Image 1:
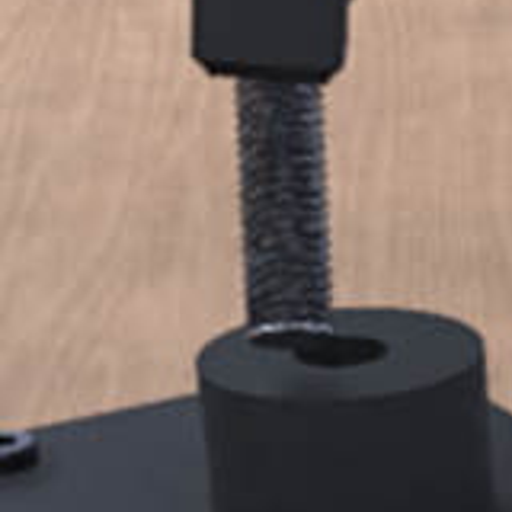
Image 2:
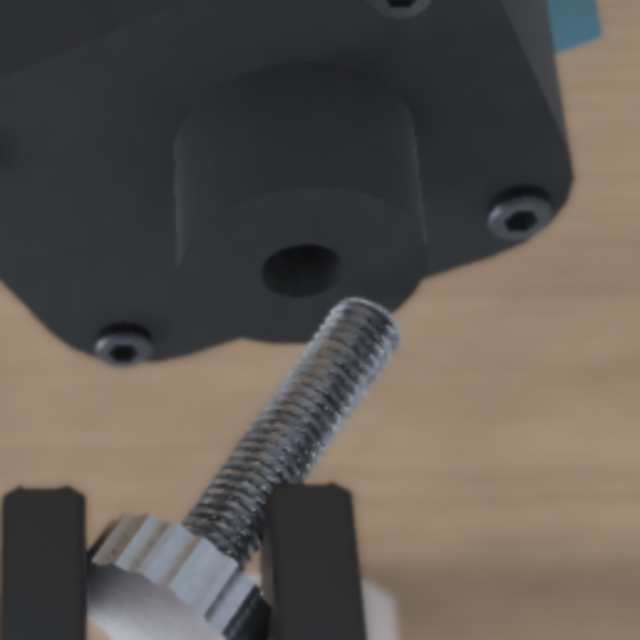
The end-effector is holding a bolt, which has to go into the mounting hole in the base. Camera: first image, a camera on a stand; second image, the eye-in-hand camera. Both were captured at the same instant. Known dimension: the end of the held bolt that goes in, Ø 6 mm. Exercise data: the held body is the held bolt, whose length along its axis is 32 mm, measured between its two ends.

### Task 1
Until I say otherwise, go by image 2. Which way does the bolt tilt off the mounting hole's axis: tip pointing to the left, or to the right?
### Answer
right
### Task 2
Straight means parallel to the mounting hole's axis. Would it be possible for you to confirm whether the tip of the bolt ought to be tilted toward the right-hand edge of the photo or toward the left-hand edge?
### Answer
It ought to be tilted toward the left-hand edge.
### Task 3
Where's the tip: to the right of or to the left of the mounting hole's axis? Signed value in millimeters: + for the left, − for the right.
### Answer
-4.8
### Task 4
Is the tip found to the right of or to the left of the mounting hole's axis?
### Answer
right
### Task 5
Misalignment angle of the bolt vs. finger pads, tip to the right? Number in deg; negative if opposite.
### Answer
33
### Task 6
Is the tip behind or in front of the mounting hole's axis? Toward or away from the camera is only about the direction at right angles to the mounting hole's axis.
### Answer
behind
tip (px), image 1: [291, 339]
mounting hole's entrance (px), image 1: [341, 351]
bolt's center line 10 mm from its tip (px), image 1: [284, 197]
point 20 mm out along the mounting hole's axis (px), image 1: [317, 71]
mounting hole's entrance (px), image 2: [302, 271]
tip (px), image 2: [369, 322]
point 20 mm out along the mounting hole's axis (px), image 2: [318, 494]
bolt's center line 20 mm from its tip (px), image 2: [237, 510]
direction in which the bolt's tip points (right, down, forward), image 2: [0.55, -0.76, 0.35]
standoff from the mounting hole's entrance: 2.9 mm
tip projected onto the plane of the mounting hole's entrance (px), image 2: [367, 293]
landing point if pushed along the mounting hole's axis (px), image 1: [294, 379]
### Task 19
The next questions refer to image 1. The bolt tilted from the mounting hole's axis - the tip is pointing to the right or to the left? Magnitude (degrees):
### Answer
2° left
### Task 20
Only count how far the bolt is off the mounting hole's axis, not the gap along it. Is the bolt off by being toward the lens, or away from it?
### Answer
Toward the lens, 5.1 mm.
